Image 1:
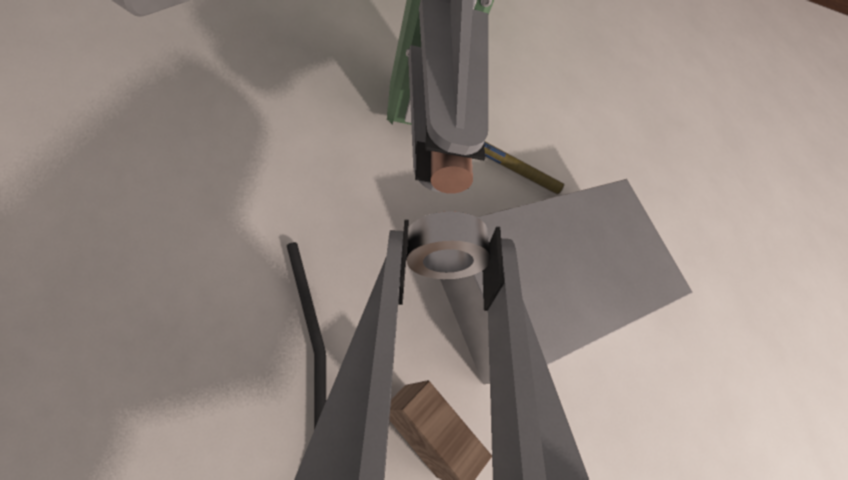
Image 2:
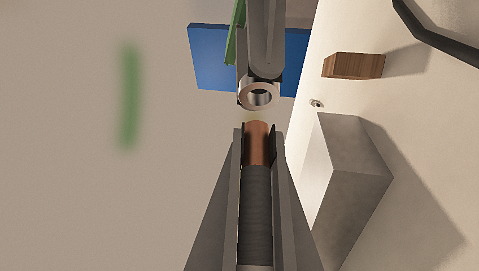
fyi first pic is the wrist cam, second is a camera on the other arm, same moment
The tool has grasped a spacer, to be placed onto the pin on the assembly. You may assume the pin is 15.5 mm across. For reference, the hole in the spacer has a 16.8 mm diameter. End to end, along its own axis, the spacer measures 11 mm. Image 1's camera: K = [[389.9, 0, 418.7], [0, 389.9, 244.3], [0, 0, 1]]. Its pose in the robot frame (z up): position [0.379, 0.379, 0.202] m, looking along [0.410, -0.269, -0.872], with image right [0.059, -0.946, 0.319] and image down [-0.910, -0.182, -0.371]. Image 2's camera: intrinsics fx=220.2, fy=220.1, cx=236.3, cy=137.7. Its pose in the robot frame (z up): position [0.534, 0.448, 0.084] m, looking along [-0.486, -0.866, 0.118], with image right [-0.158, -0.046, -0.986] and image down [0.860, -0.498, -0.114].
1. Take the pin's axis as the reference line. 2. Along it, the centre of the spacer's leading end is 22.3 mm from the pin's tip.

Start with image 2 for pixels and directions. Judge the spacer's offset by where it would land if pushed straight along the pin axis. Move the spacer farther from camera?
Yes
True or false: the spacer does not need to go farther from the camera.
False
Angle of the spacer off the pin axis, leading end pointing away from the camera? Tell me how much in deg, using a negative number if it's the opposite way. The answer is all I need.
-1
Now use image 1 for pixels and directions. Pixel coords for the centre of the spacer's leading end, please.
(447, 233)
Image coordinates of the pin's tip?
(451, 180)
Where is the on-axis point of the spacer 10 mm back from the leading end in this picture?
(448, 259)
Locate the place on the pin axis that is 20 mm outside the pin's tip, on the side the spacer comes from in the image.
(453, 226)
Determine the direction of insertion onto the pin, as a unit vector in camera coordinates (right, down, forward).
[0.02, -0.86, 0.50]
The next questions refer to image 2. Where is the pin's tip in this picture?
(255, 127)
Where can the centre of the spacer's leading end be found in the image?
(259, 97)
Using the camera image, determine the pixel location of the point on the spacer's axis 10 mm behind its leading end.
(259, 86)
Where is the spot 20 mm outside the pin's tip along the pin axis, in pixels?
(256, 101)
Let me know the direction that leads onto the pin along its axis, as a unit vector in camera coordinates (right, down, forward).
[-0.05, 0.87, -0.50]
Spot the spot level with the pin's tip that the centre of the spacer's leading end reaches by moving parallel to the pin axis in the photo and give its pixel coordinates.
(259, 126)
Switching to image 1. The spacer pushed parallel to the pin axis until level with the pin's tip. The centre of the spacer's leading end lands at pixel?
(446, 182)
